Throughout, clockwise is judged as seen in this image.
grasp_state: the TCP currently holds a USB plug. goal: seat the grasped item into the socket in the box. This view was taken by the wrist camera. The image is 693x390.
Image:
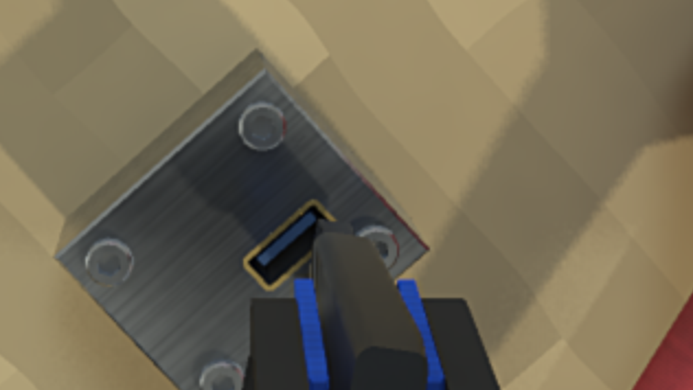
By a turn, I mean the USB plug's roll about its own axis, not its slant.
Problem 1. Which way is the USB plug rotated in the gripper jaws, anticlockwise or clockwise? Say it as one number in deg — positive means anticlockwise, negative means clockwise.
-9

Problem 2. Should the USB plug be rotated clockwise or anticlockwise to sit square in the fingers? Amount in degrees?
Anticlockwise, 9°
